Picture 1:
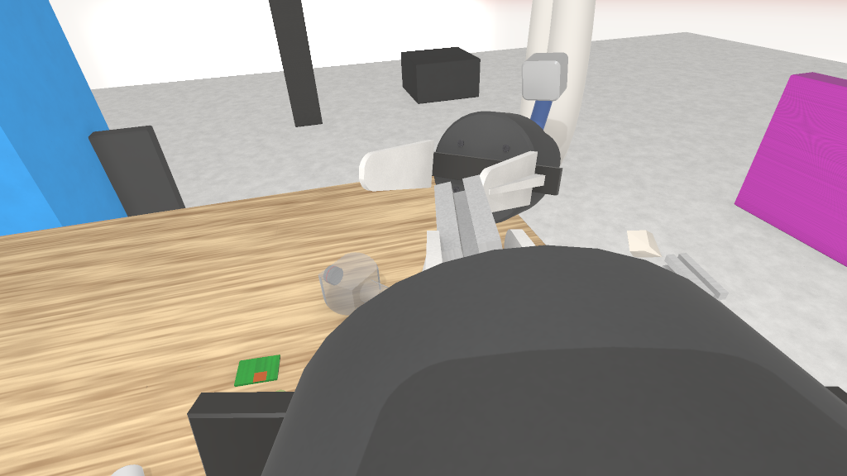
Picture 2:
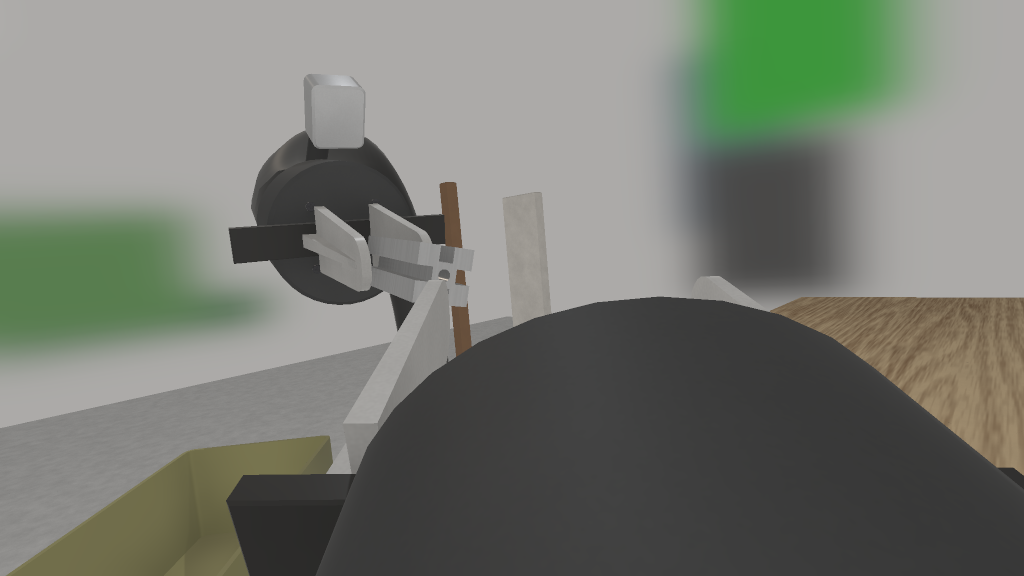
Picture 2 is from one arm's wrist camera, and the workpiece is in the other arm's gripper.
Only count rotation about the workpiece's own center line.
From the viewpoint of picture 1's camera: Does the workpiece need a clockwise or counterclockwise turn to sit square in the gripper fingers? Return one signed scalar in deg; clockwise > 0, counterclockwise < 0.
13.2
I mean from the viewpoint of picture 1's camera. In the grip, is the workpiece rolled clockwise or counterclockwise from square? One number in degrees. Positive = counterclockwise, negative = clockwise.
13.2
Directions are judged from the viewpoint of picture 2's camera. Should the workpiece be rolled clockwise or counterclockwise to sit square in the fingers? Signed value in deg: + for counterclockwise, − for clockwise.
13.2
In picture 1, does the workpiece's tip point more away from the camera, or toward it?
Away
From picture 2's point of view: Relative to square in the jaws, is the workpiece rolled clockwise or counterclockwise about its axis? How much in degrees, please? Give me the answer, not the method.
Clockwise, 13.2°
